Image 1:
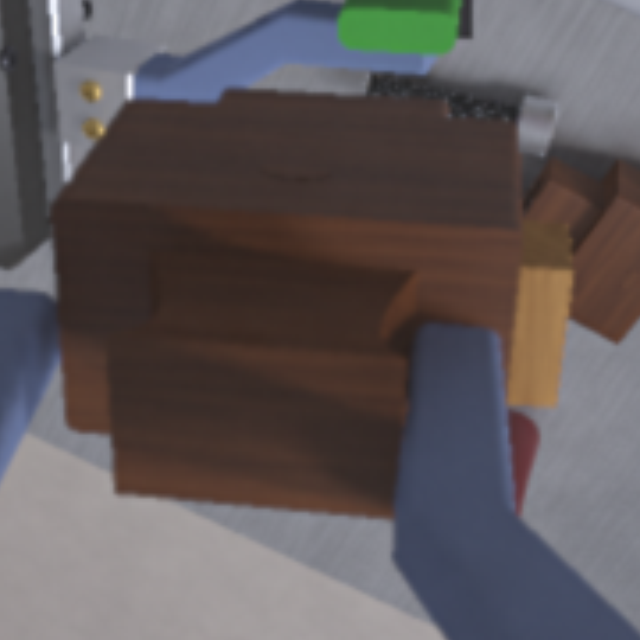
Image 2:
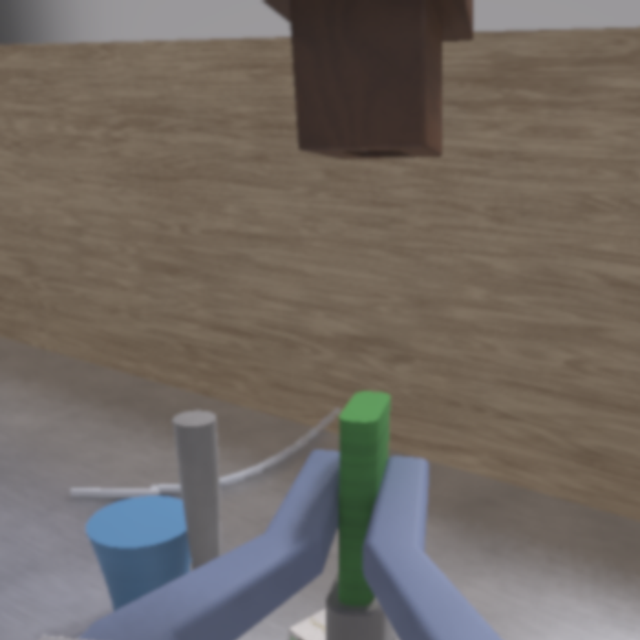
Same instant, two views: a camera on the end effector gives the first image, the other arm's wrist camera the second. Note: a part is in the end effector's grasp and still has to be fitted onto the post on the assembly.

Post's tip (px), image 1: (396, 31)
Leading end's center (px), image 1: (332, 157)
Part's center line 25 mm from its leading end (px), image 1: (310, 232)
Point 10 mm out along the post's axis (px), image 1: (392, 53)
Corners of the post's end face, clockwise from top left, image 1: (338, 7), (457, 13), (454, 56), (336, 49)
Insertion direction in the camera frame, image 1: [0.14, -0.50, 0.85]
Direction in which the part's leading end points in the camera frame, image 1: [0.13, -0.45, 0.88]
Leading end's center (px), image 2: (378, 154)
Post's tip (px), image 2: (366, 405)
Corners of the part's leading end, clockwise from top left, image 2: (295, 150), (425, 146), (443, 157), (342, 159)
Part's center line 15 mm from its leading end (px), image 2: (375, 51)
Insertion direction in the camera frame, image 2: [-0.04, 0.94, 0.34]
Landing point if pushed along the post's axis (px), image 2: (372, 415)
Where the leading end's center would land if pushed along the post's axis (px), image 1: (363, 42)
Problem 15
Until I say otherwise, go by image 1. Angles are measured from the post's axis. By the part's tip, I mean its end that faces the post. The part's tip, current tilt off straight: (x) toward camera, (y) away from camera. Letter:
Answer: y
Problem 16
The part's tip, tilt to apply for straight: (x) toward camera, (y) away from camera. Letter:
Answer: x
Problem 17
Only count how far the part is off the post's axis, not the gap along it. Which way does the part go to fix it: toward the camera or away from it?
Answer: Toward the camera, 3.2 mm.
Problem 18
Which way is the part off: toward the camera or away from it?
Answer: Away from the camera, 3.2 mm.
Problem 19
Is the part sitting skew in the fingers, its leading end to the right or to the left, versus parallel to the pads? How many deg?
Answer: 1 degree left
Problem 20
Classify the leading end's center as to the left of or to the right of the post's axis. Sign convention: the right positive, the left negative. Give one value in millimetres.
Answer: -5.0
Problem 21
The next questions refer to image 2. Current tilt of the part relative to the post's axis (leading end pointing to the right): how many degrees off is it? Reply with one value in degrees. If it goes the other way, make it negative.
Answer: 3
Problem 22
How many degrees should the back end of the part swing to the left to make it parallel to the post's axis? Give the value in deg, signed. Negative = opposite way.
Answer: -3
